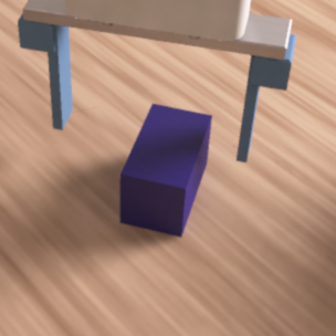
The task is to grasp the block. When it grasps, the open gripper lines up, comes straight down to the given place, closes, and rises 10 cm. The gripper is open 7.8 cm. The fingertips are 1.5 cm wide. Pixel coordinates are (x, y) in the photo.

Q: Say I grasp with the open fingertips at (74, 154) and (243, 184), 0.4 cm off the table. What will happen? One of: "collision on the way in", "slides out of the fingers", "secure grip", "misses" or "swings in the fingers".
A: secure grip
